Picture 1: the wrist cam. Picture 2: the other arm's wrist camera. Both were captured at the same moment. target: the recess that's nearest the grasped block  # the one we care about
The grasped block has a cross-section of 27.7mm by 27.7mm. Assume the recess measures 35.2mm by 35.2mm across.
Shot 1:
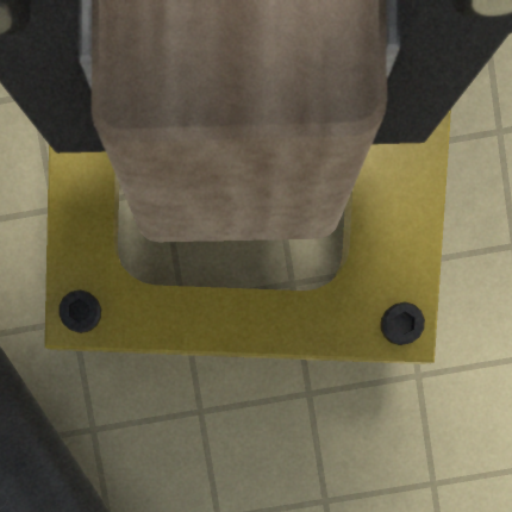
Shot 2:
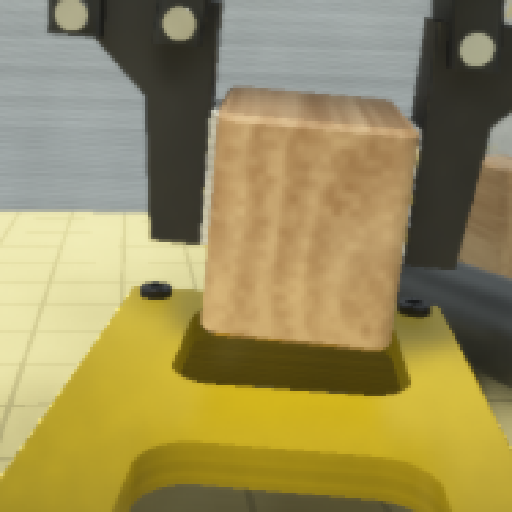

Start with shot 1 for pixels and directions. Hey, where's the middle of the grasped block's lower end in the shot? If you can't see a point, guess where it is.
(237, 142)

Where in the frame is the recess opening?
(234, 166)

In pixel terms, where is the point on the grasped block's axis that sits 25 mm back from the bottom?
(237, 33)

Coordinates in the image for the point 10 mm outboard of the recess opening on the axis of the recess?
(237, 142)

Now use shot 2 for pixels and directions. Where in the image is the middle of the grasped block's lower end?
(293, 307)

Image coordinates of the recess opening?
(291, 345)

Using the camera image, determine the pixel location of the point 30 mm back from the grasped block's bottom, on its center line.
(313, 121)

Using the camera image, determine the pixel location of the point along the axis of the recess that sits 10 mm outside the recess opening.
(294, 285)

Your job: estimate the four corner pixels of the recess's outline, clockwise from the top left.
(196, 305), (391, 317), (416, 399), (165, 380)

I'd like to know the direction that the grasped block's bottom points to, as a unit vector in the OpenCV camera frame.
[-0.08, 0.97, 0.24]

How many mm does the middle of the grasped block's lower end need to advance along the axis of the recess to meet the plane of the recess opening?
6.8 mm

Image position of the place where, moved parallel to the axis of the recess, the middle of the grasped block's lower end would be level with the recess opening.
(291, 348)

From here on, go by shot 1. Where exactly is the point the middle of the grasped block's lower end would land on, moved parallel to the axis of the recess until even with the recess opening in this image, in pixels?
(235, 158)

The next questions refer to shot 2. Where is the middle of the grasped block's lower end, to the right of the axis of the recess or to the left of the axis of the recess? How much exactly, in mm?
0.0 mm

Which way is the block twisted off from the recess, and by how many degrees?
Counterclockwise, 2°

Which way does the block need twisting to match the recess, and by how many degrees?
Clockwise, 2°

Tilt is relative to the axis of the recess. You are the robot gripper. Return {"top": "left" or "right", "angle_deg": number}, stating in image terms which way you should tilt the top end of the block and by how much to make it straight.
{"top": "left", "angle_deg": 3}

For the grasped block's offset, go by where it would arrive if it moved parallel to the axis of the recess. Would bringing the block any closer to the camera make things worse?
Yes

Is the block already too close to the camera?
Yes

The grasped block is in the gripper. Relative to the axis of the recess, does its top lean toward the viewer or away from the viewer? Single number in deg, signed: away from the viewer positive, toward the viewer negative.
-5

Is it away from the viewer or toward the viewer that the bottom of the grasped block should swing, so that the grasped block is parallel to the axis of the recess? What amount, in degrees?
Toward, 5°
